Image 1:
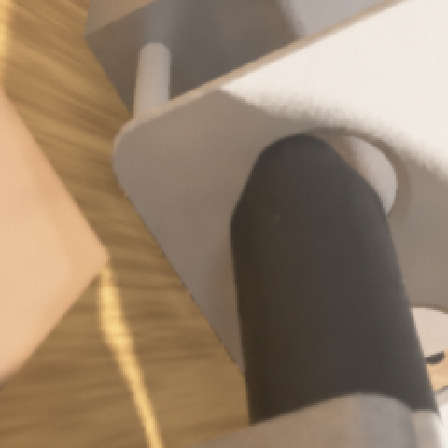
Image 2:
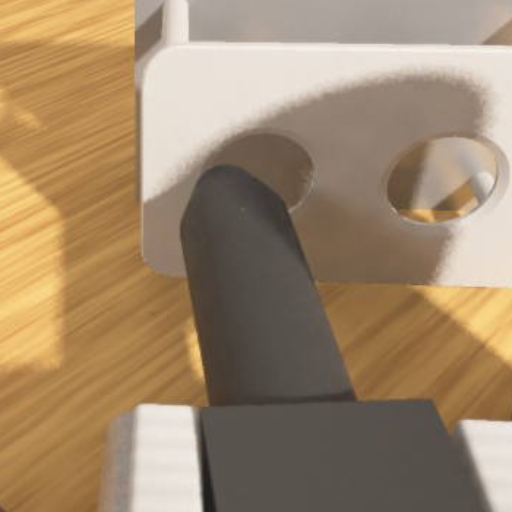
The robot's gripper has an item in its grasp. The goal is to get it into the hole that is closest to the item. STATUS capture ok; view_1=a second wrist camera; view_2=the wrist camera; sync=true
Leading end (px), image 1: (295, 169)
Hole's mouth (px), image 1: (325, 200)
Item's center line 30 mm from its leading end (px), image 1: (326, 332)
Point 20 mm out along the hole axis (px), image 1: (340, 291)
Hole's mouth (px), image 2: (261, 181)
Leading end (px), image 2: (224, 190)
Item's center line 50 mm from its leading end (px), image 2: (279, 396)
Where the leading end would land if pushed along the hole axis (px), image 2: (224, 187)
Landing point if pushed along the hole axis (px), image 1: (295, 166)
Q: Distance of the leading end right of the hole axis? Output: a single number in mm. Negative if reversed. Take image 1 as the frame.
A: -3.3
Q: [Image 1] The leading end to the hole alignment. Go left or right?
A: Right
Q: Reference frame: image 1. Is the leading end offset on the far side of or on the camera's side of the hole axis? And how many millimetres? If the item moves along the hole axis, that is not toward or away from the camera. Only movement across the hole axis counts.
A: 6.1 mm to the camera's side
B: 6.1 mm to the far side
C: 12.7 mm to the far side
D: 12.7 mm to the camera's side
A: A
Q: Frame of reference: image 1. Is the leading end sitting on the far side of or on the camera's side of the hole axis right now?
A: Camera's side
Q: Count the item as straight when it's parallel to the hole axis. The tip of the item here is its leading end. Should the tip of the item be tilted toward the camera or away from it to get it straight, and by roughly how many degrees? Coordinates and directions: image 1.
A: Away from the camera, 6°
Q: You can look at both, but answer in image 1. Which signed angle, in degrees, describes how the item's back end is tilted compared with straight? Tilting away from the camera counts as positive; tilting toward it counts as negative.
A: +6°
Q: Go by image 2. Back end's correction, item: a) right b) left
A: b
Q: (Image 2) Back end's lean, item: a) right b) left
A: a
